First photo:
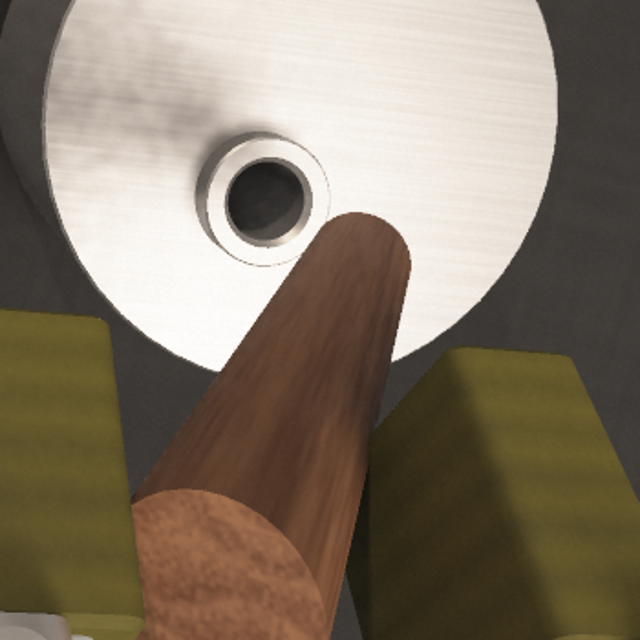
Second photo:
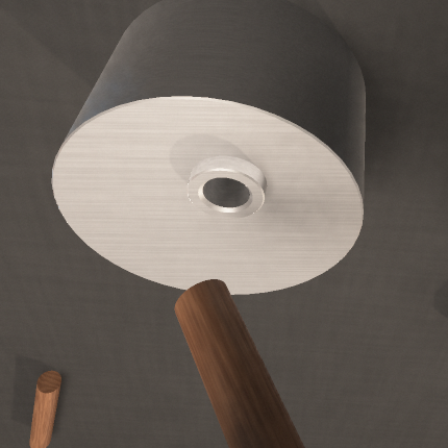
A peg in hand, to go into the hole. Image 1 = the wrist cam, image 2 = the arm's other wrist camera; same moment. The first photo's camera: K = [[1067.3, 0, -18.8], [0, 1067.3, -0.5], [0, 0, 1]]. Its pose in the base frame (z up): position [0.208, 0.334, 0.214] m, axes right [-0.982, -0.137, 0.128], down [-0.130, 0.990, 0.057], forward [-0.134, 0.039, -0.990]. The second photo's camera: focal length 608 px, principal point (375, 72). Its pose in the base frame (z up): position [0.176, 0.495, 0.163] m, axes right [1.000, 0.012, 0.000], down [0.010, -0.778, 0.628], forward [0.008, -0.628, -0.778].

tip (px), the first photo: (360, 259)
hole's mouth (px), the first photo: (268, 202)
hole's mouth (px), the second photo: (225, 195)
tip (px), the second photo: (201, 298)
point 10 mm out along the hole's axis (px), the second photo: (218, 226)
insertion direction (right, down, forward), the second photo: [0.00, -0.63, 0.78]
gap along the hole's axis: 30.2 mm
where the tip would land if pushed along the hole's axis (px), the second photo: (226, 195)
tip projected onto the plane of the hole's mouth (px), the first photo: (267, 202)
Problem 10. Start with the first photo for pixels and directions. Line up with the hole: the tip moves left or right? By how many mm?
0.2 mm right
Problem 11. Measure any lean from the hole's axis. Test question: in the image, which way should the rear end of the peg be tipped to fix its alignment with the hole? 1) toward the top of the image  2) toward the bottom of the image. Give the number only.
2
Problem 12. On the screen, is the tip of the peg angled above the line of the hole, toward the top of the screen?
No
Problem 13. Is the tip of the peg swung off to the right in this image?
Yes.
